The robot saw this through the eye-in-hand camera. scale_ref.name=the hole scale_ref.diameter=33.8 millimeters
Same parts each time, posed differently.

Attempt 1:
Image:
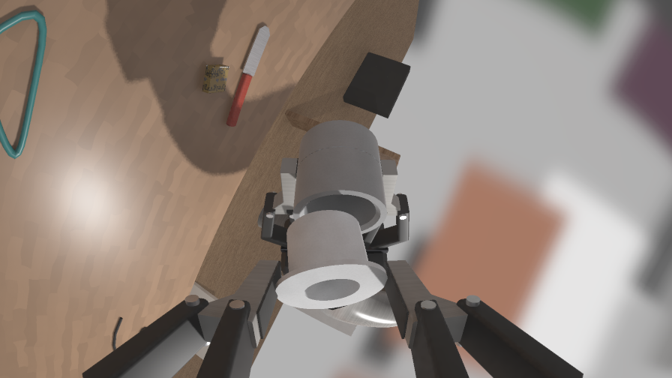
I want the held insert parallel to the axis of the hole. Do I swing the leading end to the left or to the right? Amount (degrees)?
Right, 8°
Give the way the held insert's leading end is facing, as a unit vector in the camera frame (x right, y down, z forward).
[-0.15, -0.72, 0.68]

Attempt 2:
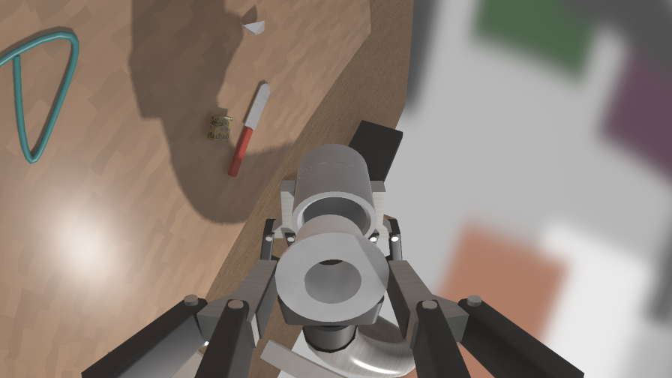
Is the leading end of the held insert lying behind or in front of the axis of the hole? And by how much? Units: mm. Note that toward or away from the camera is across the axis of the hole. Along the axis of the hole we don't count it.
0.0 mm
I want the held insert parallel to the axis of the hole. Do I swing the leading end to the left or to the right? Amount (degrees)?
Right, 3°
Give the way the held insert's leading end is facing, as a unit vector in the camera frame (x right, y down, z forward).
[-0.07, -0.33, 0.94]

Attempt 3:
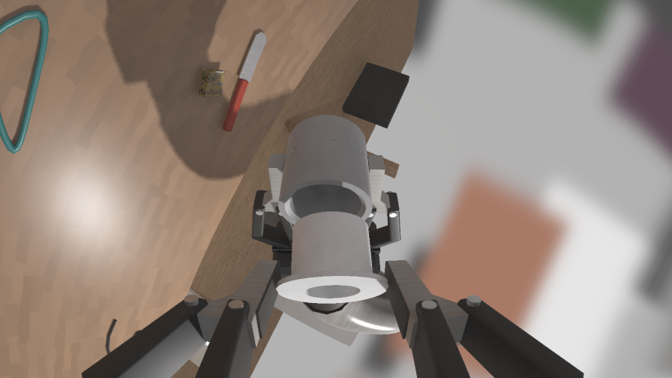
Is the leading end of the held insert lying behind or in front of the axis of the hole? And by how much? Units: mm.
0.0 mm
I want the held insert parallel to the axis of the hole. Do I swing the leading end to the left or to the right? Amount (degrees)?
Right, 2°
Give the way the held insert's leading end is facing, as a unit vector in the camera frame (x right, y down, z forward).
[-0.04, -0.81, 0.58]

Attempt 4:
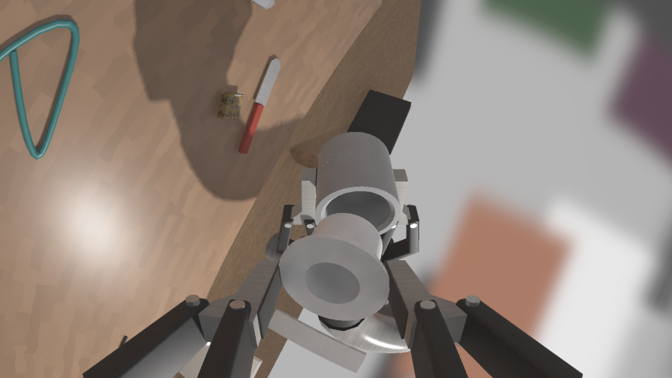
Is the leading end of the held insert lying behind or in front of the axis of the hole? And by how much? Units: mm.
In front, 0.6 mm
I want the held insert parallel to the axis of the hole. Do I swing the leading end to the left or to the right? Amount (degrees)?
Left, 13°
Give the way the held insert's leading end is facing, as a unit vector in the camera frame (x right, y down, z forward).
[0.25, -0.41, 0.88]

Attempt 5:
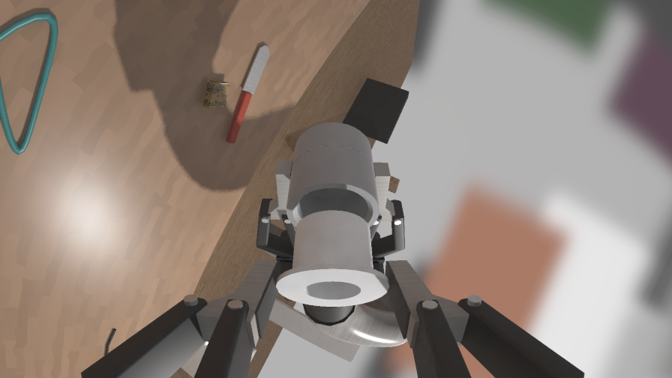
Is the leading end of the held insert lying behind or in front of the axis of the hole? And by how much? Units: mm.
0.0 mm
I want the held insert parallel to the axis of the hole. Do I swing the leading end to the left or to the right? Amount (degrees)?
0°
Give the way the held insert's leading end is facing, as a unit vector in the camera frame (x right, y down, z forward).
[0.00, -0.76, 0.65]

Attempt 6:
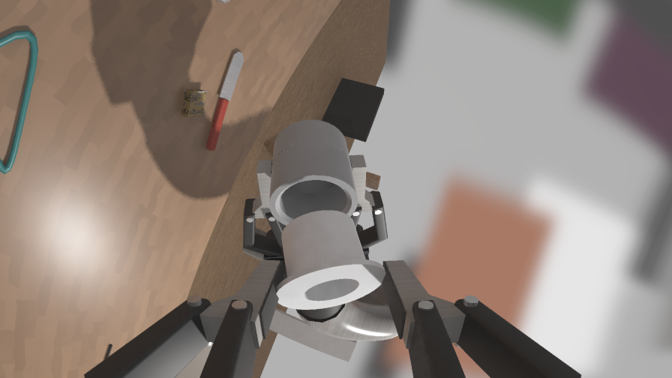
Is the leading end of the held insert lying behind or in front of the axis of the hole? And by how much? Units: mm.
In front, 2.1 mm
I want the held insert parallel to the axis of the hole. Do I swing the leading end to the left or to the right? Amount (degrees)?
Right, 7°
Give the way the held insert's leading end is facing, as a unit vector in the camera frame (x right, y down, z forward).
[-0.23, -0.73, 0.64]

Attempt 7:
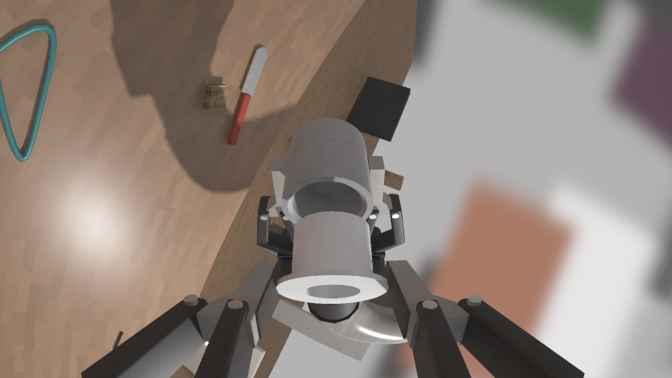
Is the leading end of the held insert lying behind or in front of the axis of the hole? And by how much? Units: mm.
In front, 0.8 mm
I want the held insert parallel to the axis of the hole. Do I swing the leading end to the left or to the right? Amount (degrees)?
0°
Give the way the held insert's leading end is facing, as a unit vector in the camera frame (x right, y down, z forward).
[-0.02, -0.81, 0.59]
